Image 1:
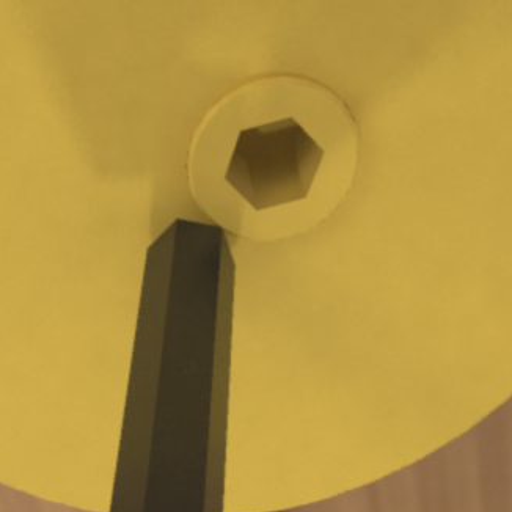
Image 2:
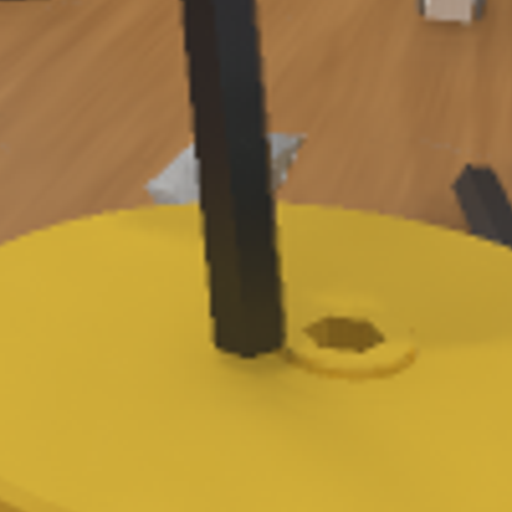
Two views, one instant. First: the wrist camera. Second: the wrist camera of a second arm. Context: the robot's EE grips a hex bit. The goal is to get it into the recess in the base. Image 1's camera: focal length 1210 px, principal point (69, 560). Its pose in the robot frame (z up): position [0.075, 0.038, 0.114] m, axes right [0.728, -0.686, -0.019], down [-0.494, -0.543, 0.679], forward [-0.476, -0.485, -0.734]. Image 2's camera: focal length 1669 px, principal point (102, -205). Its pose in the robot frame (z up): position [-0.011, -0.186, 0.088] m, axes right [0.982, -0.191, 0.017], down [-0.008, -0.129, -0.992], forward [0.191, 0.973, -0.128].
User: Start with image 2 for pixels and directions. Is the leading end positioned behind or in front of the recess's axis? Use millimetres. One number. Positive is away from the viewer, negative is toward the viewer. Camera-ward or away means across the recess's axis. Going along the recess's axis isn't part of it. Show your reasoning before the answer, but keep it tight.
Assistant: Image 2: leading end at (251, 342), recess at (344, 333)
Image 1: leading end at (191, 253), recess at (273, 165)
Let g be the gap along the axis, d the offset away from image 2's camera, and s the offset to the right in image 2
s ≈ -10.5 mm
In image 2 it looks -1.8 mm out along the axis: 0.91 g + 0.42 d + 0.01 s = -1.8
In image 1 it looks 5.9 mm out along the axis: 0.44 g - 0.9 d - 0.09 s = 5.9
Solving: g = 0.6 mm, d = -5.2 mm
Answer: -5.2
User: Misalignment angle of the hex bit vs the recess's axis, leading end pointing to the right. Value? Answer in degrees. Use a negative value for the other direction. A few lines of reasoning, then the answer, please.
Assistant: Leading end at (251, 342)
30 mm back along its center line: (227, 86)
If it were straight, that would be at (259, 85)
The difference has a component of 31.8 px to the left
At about 9.05 px/mm, that's 31.8 / 9.05 = 3.5 mm
Its rear end leans asin(3.5 / 30) = 7° that way, so its leading end points to the right
Answer: 7
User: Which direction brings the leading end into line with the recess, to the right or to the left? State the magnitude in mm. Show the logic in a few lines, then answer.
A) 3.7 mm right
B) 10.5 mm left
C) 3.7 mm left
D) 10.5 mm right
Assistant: Leading end at (251, 342), recess at (344, 333)
Gap along the axis ≈ 0.6 mm
Pushed straight in, it lands at (251, 347)
Its miss has a component of 92.7 px to the left
Scale that way ≈ 8.82 px/mm
Offset = 92.7 / 8.82 = 10.5 mm
Answer: D
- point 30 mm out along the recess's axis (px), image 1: (314, 333)
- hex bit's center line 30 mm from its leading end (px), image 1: (173, 446)
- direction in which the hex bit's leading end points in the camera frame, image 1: [0.12, -0.72, 0.69]
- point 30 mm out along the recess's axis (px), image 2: (353, 82)
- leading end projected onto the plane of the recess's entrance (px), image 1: (191, 251)
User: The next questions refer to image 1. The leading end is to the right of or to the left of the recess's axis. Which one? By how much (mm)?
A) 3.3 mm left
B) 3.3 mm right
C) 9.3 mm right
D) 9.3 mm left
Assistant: D
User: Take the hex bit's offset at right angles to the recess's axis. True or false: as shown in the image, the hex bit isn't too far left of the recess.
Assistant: False
